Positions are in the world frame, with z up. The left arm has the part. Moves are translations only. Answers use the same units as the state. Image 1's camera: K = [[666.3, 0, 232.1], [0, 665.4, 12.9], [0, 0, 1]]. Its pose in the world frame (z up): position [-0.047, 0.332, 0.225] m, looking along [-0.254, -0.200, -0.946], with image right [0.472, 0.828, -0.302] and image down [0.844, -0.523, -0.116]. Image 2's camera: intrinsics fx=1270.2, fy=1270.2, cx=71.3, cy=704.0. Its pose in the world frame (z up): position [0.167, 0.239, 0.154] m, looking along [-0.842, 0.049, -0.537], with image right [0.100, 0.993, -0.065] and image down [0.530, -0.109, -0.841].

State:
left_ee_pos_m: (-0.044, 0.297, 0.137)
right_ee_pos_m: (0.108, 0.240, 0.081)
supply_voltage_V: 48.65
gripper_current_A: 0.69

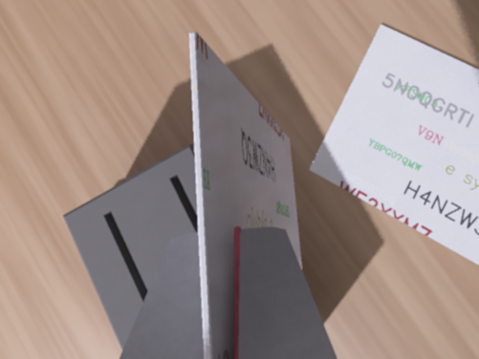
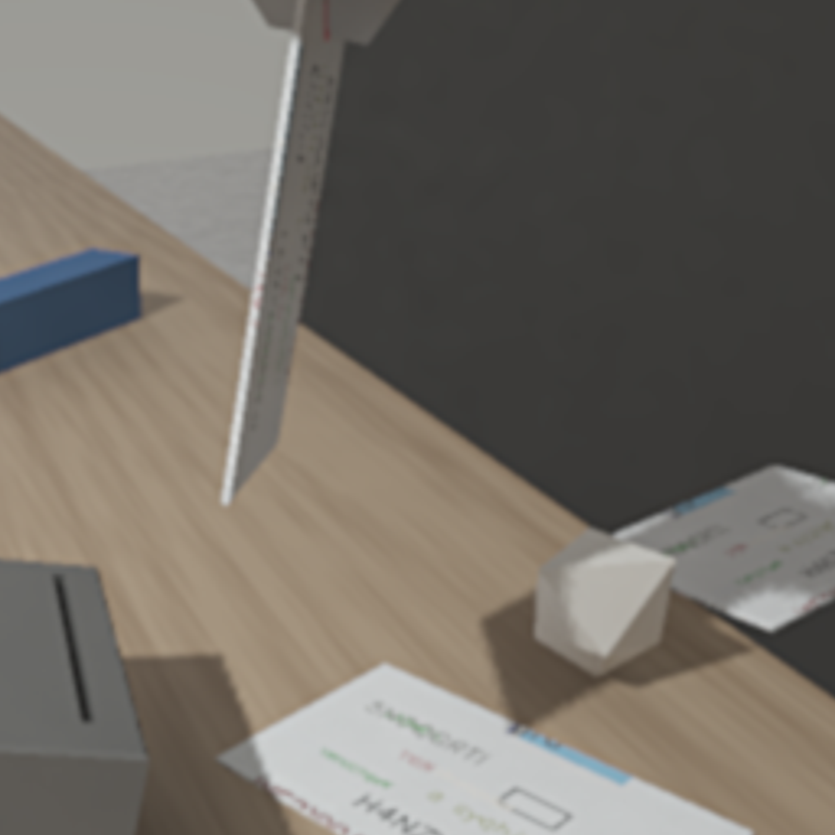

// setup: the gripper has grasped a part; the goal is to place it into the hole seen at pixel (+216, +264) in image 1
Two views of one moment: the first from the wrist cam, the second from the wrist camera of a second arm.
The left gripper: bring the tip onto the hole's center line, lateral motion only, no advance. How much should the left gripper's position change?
(-0.005, -0.025, 0.005)

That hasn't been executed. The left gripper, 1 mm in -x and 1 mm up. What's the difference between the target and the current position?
(-0.001, 0.000, 0.001)
